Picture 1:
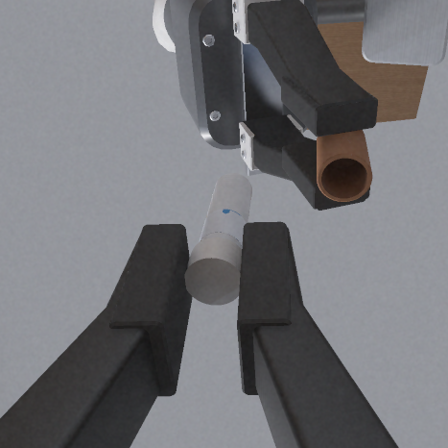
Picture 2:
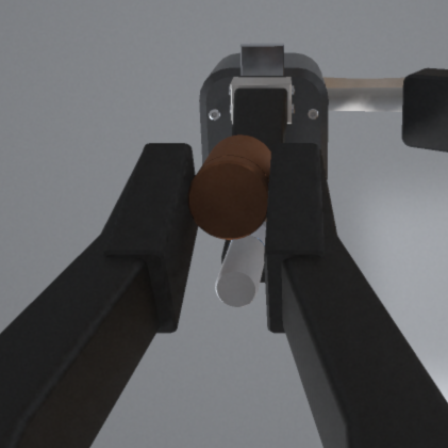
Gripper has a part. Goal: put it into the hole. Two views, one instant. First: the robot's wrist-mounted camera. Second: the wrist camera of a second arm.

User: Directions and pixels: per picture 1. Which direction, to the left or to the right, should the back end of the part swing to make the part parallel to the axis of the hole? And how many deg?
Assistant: left, 2°

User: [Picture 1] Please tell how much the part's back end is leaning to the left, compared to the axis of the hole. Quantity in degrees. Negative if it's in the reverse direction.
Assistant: -2

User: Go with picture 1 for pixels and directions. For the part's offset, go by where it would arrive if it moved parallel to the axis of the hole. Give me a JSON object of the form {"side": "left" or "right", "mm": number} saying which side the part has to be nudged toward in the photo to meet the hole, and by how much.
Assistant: {"side": "right", "mm": 32.2}

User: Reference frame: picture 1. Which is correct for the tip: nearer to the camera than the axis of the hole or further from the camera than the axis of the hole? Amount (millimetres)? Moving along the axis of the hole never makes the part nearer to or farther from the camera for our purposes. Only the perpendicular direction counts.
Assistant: further, 4.7 mm

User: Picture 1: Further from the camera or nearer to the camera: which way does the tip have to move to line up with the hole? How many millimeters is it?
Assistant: nearer, 4.7 mm

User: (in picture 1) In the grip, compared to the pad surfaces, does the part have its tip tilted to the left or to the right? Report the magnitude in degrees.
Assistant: right, 3°
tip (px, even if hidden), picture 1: (234, 188)
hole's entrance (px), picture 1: (344, 178)
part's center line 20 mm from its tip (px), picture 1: (226, 223)
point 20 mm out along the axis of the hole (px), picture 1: (348, 216)
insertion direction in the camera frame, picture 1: [0.07, -0.54, 0.84]
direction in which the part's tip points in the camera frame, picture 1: [0.04, -0.50, 0.86]
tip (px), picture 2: (236, 289)
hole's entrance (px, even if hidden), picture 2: (241, 168)
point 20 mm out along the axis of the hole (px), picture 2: (248, 149)
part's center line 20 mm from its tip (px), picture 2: (246, 255)
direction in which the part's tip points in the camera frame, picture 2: [-0.04, 0.24, -0.97]
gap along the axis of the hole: 2.6 mm
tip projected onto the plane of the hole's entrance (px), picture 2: (234, 294)
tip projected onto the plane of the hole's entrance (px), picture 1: (235, 183)
